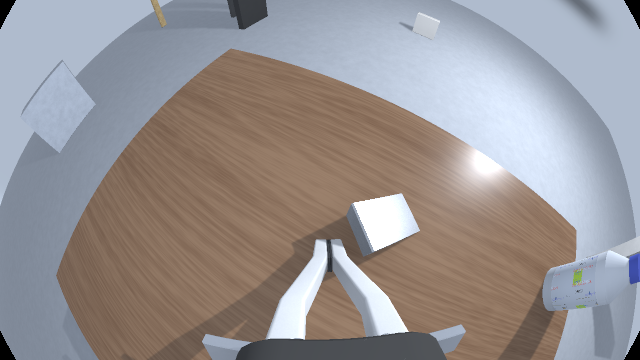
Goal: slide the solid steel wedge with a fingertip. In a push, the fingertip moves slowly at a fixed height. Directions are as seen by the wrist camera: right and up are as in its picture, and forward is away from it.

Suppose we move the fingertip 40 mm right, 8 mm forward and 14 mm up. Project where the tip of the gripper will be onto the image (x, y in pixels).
(372, 226)

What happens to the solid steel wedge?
It slides along with almost no turn.

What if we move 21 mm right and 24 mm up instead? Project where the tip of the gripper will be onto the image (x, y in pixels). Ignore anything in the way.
(353, 218)
